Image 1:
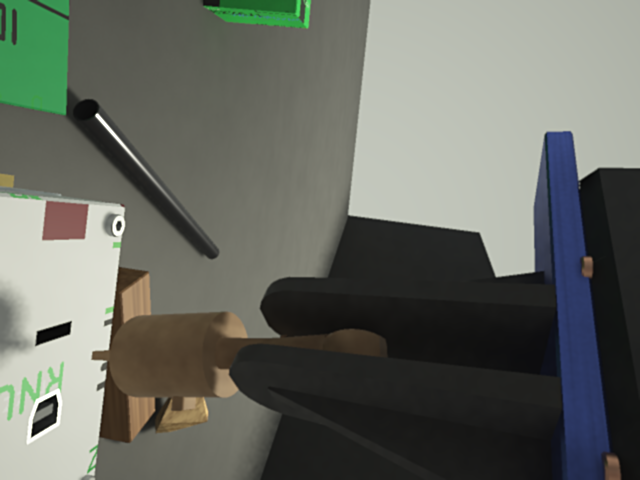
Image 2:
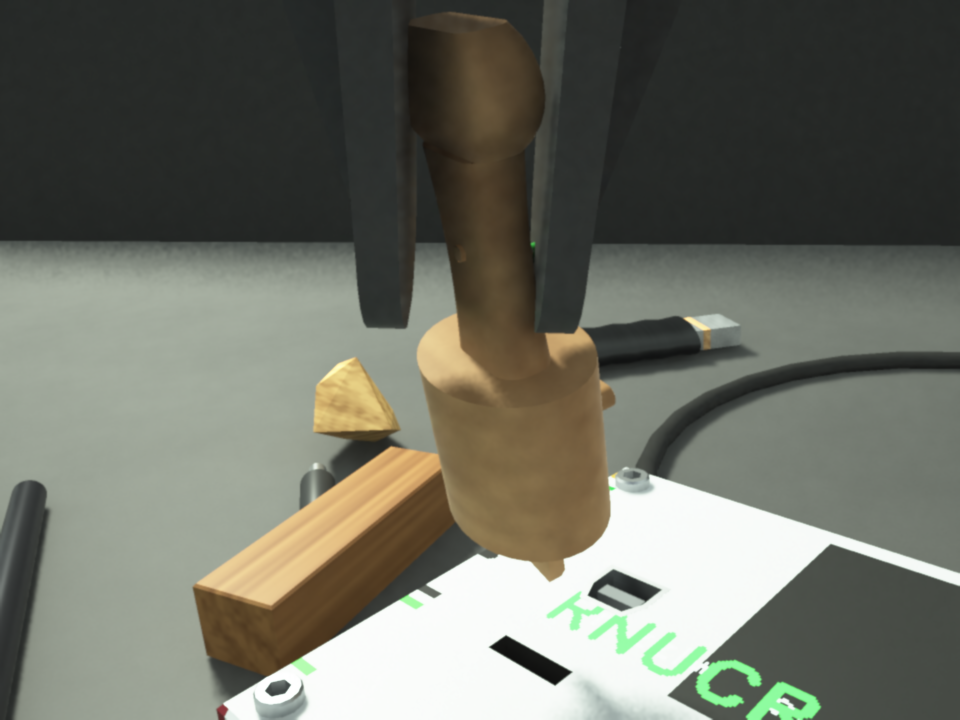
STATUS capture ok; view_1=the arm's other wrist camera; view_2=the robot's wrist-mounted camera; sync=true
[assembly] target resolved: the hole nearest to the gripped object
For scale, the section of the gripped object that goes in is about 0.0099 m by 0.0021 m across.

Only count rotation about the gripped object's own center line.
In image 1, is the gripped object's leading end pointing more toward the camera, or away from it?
Away
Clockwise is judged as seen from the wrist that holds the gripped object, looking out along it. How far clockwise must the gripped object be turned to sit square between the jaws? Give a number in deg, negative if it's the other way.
+29.7
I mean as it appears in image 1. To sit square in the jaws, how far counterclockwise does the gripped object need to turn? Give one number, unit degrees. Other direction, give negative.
-29.7
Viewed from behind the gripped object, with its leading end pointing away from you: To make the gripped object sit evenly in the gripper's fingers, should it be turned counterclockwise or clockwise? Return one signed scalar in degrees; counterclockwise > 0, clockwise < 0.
-29.7
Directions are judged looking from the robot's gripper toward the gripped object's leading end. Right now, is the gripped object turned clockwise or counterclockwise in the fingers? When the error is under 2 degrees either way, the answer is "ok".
Counterclockwise
